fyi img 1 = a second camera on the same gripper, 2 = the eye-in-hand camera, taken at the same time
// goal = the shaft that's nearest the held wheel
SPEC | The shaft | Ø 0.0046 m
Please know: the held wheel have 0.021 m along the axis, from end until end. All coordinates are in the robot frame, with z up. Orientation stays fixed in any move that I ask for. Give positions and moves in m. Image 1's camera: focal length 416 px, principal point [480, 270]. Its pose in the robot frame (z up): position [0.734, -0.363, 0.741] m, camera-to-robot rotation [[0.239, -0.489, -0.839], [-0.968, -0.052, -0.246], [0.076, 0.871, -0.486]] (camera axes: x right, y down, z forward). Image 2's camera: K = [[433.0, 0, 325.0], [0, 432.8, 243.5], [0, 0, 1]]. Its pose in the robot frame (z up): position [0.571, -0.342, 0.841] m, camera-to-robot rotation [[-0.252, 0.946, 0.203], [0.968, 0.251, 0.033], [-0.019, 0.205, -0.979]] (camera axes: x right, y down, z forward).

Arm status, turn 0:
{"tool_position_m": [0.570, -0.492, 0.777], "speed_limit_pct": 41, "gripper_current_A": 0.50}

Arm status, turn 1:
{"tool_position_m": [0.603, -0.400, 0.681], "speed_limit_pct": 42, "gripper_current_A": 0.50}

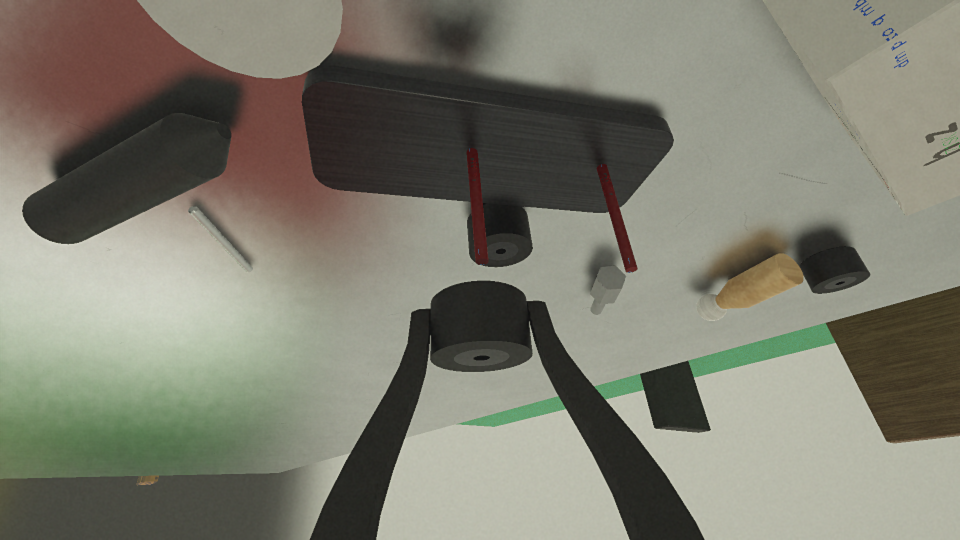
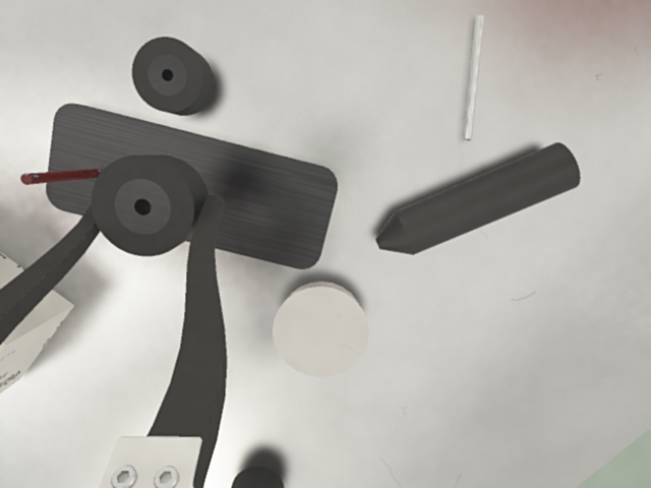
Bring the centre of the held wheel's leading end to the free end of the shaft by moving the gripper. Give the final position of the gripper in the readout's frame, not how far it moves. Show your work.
Now at [0.603, -0.400, 0.681]
Move by [0.008, 0.000, -0.012]
x: 0.603 + 0.008 = 0.611
y: -0.400 + 0.000 = -0.400
z: 0.681 - 0.012 = 0.669
So: [0.611, -0.400, 0.669]
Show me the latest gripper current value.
0.50 A
